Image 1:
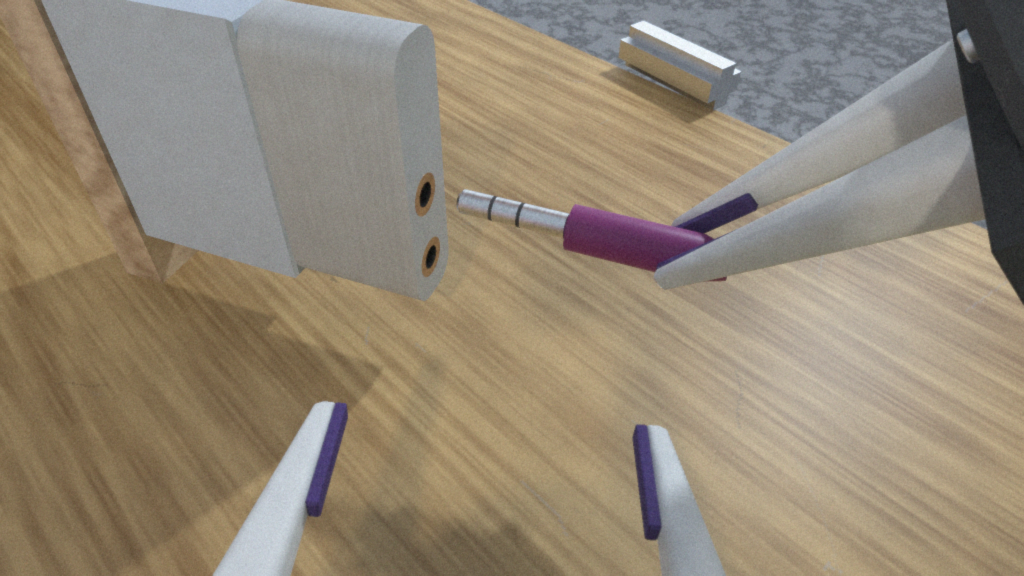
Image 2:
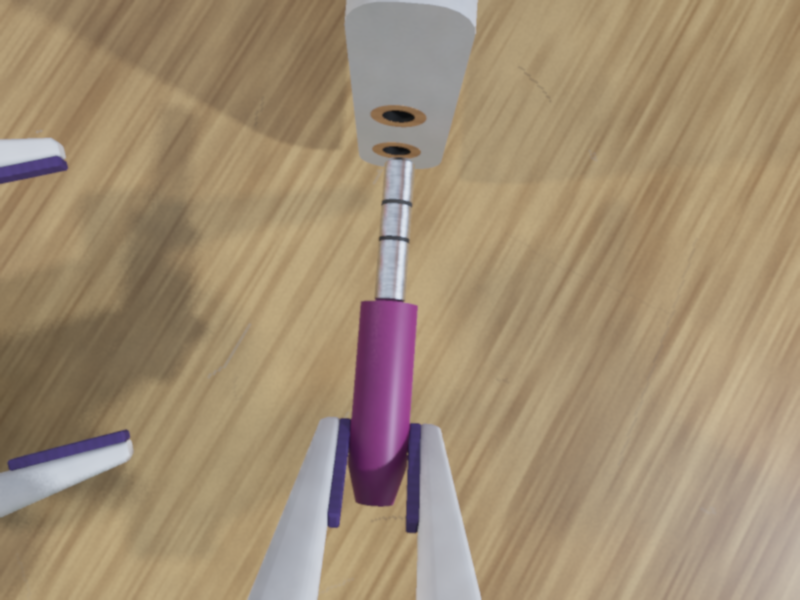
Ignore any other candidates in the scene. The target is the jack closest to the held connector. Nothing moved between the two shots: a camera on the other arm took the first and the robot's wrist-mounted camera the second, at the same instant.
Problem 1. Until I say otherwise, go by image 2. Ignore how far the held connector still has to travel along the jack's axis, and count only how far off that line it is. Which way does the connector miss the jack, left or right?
right
